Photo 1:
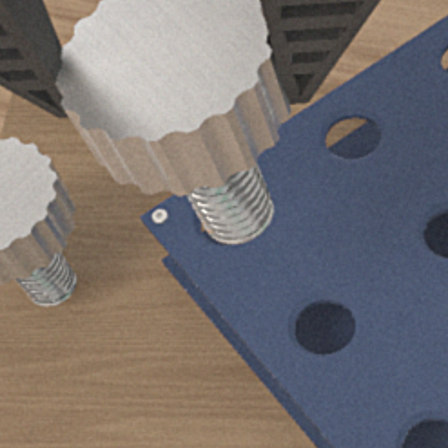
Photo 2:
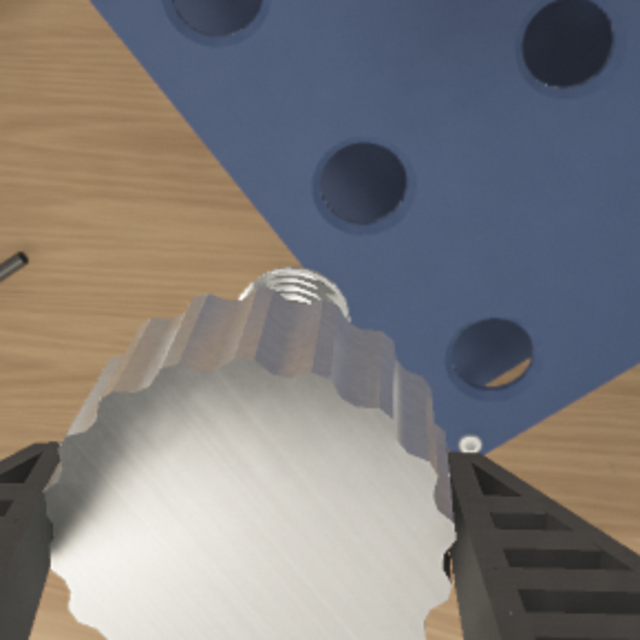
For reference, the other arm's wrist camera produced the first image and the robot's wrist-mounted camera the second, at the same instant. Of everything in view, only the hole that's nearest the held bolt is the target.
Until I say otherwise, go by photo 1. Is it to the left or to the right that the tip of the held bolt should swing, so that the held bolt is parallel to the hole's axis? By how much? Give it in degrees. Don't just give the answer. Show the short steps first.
Tip at [239, 215]
50 mm back along its center line: [178, 85]
If it were straight, that would be at [195, 86]
The difference has a component of 16.7 px to the left
At about 4.53 px/mm, that's 16.7 / 4.53 = 3.7 mm
Its back end leans asin(3.7 / 50) = 4° that way, so its tip points to the right
Answer: left, 4°
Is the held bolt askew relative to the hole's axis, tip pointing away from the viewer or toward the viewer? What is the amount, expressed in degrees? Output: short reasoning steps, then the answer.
If it were straight, the held bolt would be seen about 36° from end-on
It's seen about 39° from end-on
Its back end leans 39 - 36 = 3° away from the viewer, so its tip points toward the viewer
Answer: toward, 3°
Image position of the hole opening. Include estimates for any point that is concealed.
[324, 324]
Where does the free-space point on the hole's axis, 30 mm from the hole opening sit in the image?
[313, 277]
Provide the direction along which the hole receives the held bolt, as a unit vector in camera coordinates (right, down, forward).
[0.07, 0.44, 0.89]
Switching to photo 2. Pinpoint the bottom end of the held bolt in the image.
[294, 317]
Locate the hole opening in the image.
[364, 186]
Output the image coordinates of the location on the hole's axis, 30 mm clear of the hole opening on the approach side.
[371, 234]
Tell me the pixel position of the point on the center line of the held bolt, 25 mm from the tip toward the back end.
[278, 390]
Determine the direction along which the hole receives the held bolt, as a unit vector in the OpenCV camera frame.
[0.02, -0.34, 0.94]
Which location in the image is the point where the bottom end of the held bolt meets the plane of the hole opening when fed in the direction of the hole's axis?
[298, 190]
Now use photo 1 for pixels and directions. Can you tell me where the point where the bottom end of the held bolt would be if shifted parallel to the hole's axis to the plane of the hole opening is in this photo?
[277, 329]
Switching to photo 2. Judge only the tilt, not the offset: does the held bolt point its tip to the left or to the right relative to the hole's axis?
right
